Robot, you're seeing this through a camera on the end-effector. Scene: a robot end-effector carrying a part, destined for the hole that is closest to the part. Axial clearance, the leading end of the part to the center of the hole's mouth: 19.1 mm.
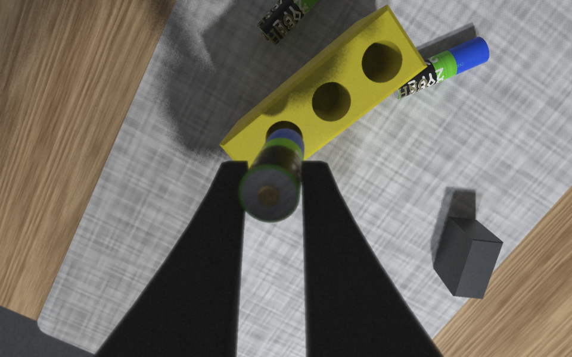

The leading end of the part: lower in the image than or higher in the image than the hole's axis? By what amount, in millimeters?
higher, 1.2 mm

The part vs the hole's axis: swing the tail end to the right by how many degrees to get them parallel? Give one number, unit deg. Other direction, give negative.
+4

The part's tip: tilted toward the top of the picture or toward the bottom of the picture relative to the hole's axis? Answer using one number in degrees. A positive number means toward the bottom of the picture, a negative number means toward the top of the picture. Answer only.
+1

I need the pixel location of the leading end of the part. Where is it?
[285, 147]

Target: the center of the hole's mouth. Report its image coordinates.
[284, 139]

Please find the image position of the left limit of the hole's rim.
[265, 139]

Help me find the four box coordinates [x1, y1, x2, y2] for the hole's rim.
[265, 120, 303, 157]

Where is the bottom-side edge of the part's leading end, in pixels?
[285, 166]

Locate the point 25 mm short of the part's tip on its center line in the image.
[278, 165]

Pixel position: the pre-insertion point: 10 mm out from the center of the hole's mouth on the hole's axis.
[284, 145]

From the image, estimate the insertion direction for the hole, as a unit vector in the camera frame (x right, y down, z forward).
[0.00, -0.32, 0.95]

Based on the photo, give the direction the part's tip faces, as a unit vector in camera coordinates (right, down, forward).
[0.07, -0.31, 0.95]

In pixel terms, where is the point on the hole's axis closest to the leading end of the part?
[283, 150]

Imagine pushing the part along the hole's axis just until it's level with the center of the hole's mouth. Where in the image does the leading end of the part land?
[285, 136]

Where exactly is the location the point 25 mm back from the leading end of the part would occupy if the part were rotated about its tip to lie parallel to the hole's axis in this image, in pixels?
[285, 167]
